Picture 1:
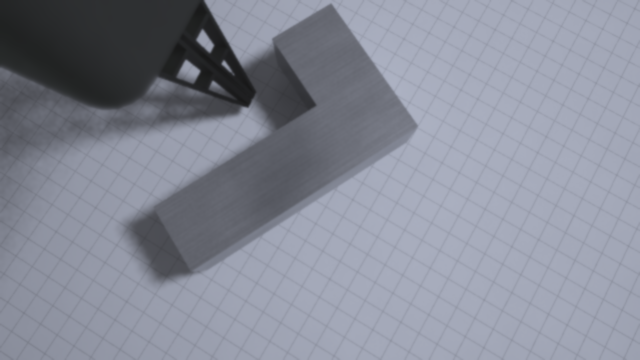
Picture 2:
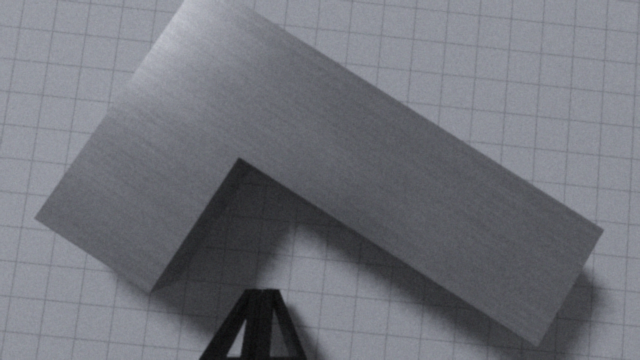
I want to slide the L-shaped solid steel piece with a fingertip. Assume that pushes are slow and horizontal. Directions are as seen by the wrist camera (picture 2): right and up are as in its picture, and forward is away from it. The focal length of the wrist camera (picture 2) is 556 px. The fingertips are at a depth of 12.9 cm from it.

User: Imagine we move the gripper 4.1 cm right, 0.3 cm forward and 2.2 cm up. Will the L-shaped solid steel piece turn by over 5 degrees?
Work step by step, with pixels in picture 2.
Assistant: The push goes from [262, 297] to [436, 202].
In picture 2, it goes mostly right.
The center of mass is at [308, 171].
The push's line passes below the center of mass.
Pushing right, below the center of mass, turns it counterclockwise.
Answer: Yes
